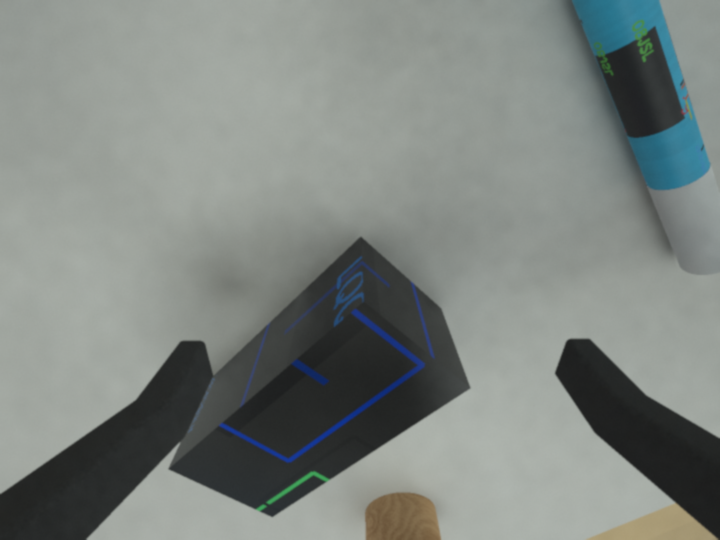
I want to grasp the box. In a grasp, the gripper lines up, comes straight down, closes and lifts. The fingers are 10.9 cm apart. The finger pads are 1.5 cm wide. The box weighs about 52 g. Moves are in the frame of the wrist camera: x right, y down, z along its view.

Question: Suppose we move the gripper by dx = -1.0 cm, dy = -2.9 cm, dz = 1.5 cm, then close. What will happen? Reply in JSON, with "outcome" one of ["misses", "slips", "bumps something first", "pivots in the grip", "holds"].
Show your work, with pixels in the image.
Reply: Open fingertips: [199, 266] and [509, 265]
Their height above the table: 1.2 cm
Way in: clear.
The fingers overlap it by 3.1 cm from their tips.
They meet a corner or a slope.
That's too steep for friction to hold.
Answer: {"outcome": "slips"}

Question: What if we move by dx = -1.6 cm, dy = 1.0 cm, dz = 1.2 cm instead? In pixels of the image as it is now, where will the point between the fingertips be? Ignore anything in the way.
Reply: [338, 379]

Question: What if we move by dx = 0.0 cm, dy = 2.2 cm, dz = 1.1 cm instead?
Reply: [383, 416]

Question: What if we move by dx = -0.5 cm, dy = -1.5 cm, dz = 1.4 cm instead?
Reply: [369, 306]
